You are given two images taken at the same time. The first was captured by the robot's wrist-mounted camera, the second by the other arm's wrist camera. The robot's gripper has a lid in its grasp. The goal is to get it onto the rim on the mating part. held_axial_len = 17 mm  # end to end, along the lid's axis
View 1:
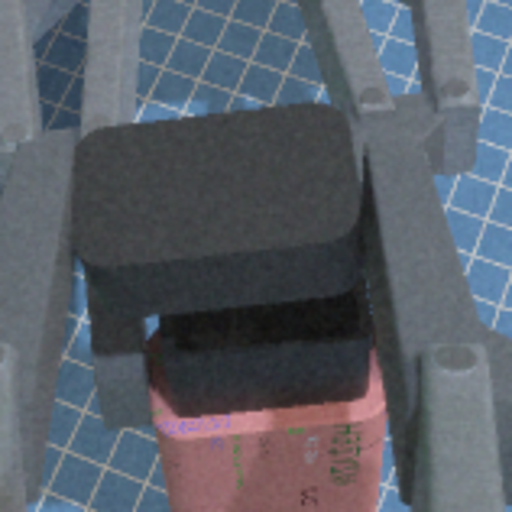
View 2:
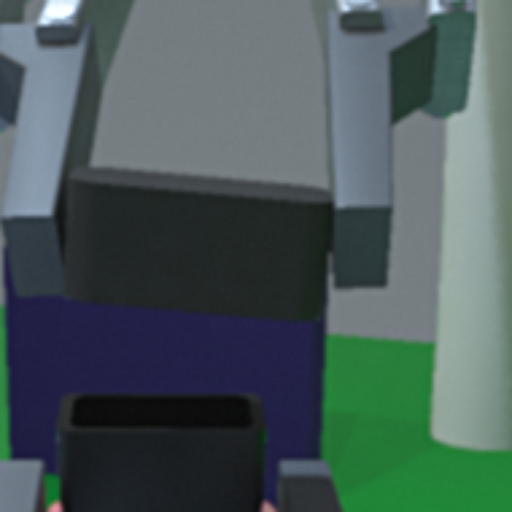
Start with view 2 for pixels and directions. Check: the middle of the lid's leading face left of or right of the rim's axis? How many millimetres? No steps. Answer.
Right, 4.6 mm

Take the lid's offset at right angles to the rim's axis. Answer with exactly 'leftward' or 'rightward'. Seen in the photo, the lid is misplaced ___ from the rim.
rightward

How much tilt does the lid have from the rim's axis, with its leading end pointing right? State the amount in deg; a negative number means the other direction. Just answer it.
-5

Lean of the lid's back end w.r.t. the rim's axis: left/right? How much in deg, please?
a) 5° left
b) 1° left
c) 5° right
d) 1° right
c

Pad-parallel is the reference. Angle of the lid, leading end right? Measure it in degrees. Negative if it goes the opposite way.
-7

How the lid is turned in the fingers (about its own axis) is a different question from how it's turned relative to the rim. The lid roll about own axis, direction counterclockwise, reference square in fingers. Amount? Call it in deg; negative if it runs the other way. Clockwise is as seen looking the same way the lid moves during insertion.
+4

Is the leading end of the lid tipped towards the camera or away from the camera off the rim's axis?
Towards

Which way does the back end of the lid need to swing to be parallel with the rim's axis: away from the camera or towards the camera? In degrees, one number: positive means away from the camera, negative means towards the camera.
-5
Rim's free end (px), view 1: (263, 304)
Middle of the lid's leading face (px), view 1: (227, 239)
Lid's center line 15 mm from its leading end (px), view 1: (213, 188)
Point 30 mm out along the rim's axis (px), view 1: (257, 192)
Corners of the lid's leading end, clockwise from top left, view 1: (94, 189), (352, 159), (369, 293), (97, 323)
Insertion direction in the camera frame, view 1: [0.04, 0.57, 0.82]
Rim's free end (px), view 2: (161, 411)
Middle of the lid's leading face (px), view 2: (192, 298)
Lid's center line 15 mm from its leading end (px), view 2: (202, 195)
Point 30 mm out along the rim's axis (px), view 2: (161, 219)
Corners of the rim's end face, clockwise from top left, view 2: (62, 393), (260, 393), (268, 430), (55, 430)
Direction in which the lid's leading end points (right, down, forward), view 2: [-0.09, 0.93, 0.35]
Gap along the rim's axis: 18.3 mm
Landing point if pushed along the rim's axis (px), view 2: (191, 412)
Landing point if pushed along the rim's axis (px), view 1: (232, 305)

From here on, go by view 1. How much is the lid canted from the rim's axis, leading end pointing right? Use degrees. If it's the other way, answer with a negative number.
+5

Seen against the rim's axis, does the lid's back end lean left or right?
Left
